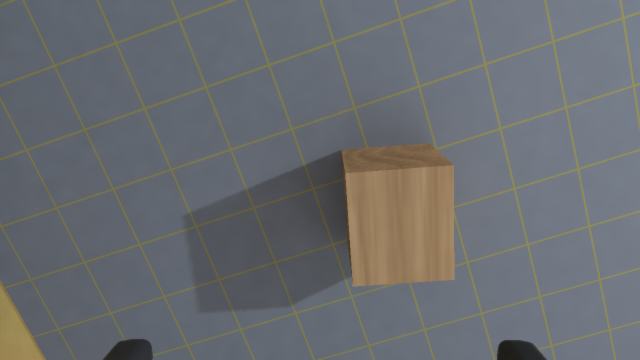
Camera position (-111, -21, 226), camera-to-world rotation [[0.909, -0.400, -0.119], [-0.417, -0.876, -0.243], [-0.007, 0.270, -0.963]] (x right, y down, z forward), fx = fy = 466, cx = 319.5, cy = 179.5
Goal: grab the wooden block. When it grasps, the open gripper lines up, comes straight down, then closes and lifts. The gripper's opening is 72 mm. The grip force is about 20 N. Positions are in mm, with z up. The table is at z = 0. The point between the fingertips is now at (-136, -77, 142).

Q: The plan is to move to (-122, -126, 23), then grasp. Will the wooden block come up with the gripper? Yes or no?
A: No

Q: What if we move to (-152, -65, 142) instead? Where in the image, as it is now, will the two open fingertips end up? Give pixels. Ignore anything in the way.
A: (60, 333) and (406, 334)

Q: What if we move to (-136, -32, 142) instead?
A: (29, 160) and (418, 159)
